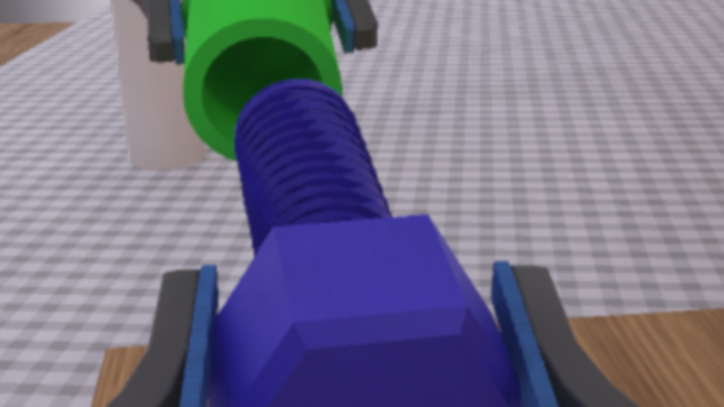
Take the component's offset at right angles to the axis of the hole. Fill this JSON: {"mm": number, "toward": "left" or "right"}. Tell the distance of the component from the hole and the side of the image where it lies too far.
{"mm": 4.5, "toward": "right"}
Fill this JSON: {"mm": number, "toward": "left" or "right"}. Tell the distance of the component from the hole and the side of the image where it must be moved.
{"mm": 4.5, "toward": "left"}
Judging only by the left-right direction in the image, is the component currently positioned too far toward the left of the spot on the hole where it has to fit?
No
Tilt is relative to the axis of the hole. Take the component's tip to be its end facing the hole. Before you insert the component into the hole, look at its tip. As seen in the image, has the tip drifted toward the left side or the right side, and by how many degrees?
The left side, 4.5 degrees
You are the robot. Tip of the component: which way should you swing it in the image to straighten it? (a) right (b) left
a
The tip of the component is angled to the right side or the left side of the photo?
It is angled to the left side.
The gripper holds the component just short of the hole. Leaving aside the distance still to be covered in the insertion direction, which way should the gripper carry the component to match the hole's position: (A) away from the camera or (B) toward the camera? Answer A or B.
B
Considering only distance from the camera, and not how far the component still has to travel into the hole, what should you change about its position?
Move it closer to the camera
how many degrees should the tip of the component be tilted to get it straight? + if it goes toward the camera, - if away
-4.0°
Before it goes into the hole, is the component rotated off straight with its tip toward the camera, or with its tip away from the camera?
It's rotated with its tip toward the camera.
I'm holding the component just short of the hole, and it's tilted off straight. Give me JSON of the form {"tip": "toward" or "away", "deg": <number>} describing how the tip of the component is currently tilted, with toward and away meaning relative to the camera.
{"tip": "toward", "deg": 4.0}
